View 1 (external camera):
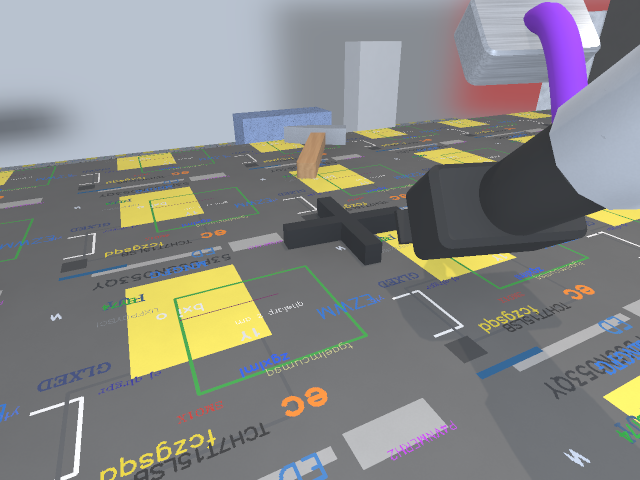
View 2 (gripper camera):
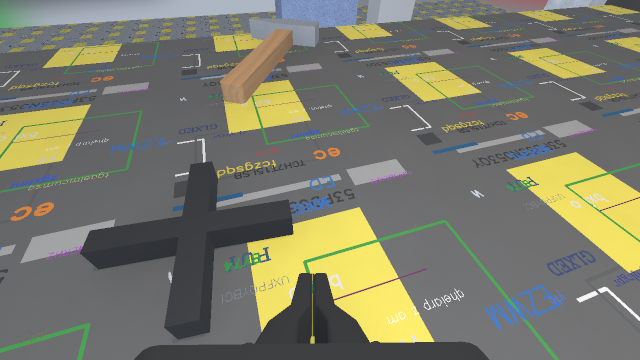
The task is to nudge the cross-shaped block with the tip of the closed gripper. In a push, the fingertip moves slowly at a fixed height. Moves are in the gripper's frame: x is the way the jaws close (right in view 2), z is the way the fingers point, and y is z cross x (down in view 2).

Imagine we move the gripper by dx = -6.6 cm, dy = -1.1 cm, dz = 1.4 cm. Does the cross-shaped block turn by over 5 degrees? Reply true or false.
true

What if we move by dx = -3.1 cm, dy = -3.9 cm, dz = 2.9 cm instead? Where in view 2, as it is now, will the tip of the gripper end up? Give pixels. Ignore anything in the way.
(260, 205)

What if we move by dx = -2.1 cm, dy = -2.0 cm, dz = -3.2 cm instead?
(255, 291)
